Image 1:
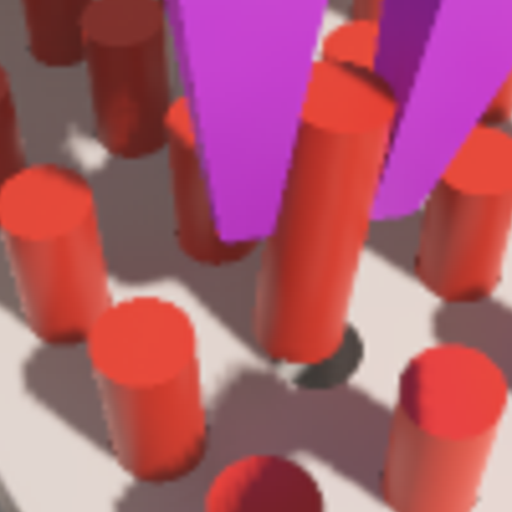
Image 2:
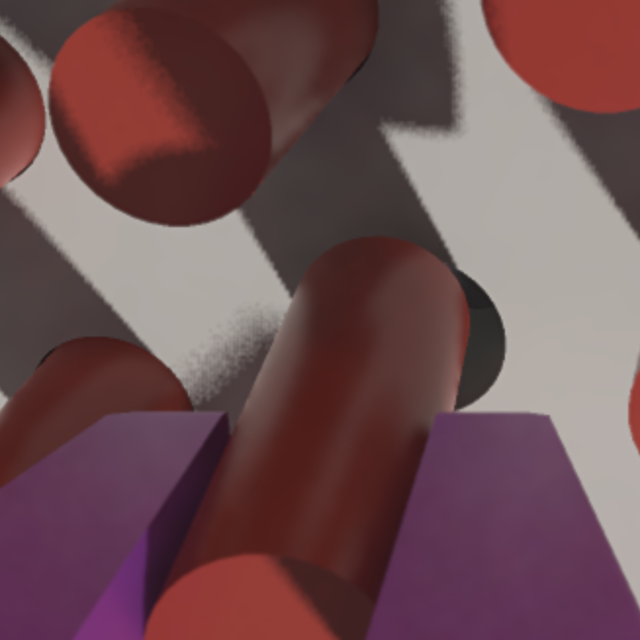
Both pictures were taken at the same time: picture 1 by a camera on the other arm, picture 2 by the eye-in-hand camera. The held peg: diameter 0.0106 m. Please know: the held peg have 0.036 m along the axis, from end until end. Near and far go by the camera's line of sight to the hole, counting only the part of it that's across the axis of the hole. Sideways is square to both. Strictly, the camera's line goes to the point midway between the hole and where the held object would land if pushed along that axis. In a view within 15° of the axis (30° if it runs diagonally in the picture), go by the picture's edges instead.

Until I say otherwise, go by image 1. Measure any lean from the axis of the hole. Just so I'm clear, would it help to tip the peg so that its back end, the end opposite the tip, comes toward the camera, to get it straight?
Yes
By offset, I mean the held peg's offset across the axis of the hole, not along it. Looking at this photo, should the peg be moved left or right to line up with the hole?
It should be moved right.
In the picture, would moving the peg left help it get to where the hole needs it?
No
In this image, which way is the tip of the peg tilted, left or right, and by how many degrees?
Left, 5 degrees
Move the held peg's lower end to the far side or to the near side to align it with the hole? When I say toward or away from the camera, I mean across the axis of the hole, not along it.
Near side
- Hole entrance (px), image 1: (316,349)
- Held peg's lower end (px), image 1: (298,327)
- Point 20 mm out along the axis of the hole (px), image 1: (322,243)
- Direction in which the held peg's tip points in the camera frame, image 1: [-0.15, 0.66, 0.74]
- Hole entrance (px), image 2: (418,337)
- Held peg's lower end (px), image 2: (381,318)
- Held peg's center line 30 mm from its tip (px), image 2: (295,589)
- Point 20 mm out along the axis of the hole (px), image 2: (334,507)
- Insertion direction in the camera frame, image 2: [0.10, -0.48, 0.87]
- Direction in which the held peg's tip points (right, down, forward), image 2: [-0.02, -0.45, 0.89]
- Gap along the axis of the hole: 0.0021 m
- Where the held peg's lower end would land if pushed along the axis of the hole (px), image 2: (389,303)
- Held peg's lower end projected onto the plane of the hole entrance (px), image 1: (297,337)
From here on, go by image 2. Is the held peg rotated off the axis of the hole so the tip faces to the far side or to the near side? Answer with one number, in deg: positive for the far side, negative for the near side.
5
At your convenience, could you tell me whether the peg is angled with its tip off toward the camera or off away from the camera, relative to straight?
Away
